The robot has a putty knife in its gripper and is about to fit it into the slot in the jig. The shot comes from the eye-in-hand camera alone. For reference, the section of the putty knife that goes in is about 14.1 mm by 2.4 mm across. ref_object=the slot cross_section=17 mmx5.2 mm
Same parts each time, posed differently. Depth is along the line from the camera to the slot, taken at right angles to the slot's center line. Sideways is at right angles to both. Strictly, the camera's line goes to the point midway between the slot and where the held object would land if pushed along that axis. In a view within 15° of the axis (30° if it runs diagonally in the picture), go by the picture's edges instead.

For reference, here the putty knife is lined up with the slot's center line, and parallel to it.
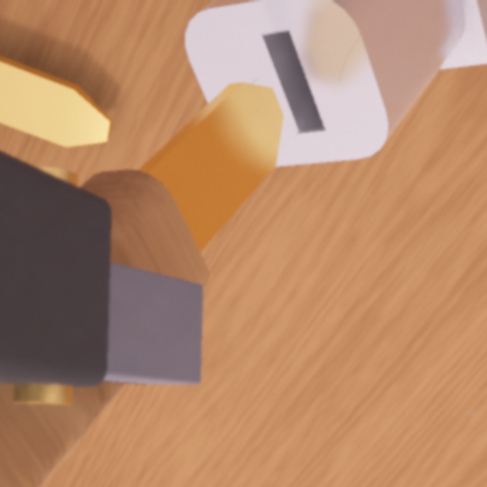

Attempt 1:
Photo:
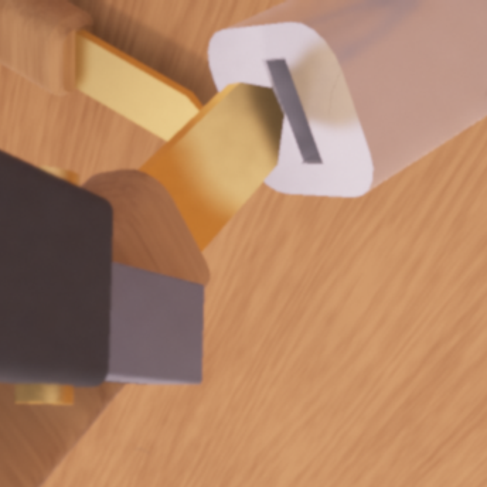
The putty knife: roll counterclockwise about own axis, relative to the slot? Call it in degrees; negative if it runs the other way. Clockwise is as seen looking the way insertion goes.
-1.5

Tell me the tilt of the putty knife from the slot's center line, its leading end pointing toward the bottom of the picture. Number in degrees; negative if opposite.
-11.0

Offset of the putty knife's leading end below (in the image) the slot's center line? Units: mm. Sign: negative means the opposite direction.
-2.7

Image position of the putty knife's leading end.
(275, 102)

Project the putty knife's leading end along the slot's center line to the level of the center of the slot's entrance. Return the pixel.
(278, 100)

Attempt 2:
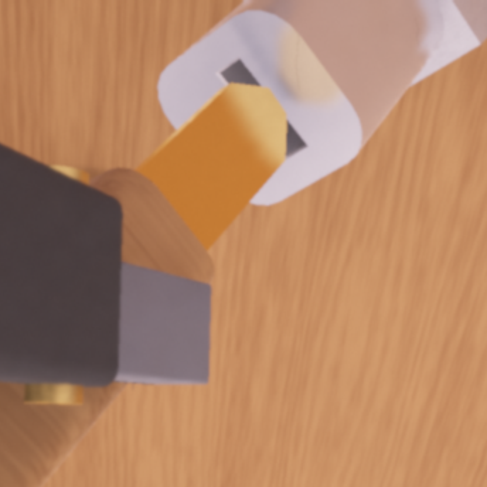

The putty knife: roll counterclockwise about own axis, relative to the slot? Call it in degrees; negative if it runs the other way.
-5.0

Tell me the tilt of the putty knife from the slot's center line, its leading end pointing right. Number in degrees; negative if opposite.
0.0

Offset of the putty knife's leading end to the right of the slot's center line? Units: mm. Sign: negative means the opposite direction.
0.6

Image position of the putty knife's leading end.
(275, 102)

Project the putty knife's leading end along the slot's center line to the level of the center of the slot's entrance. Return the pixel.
(282, 95)
